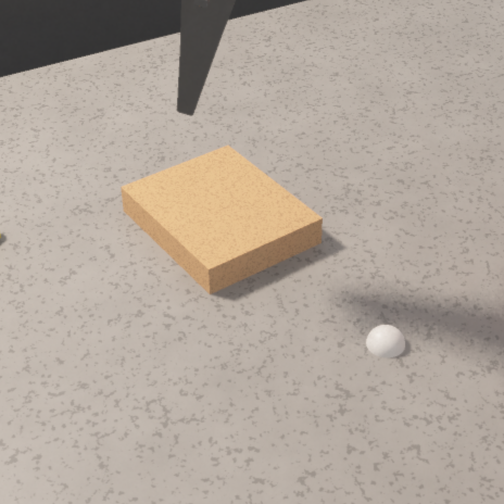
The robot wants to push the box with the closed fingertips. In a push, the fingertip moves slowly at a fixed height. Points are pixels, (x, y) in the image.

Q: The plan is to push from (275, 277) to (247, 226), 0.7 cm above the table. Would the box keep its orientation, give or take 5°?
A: No.
